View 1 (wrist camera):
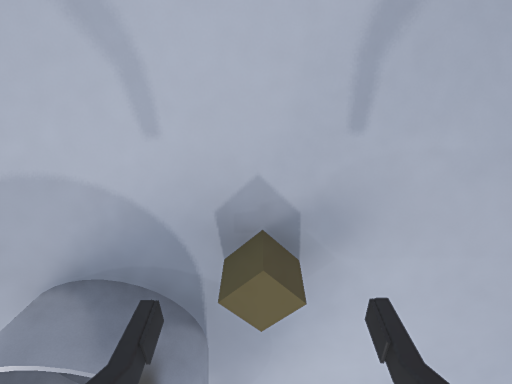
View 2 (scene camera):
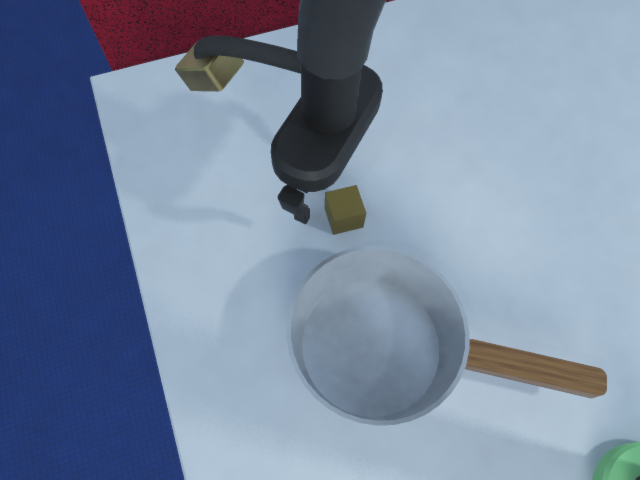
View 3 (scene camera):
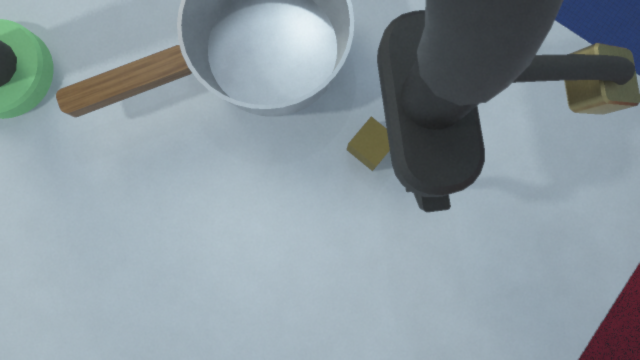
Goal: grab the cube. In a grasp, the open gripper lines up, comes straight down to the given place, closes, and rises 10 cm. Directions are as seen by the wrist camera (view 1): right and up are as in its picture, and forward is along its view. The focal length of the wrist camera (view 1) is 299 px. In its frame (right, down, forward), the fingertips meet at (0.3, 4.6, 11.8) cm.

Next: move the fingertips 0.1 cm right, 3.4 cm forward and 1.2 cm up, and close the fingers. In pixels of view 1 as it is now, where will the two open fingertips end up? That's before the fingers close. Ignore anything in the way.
(184, 260) and (343, 258)

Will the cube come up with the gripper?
No

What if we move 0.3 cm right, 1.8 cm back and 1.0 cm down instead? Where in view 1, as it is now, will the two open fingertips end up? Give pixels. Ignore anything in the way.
(152, 360) and (395, 359)
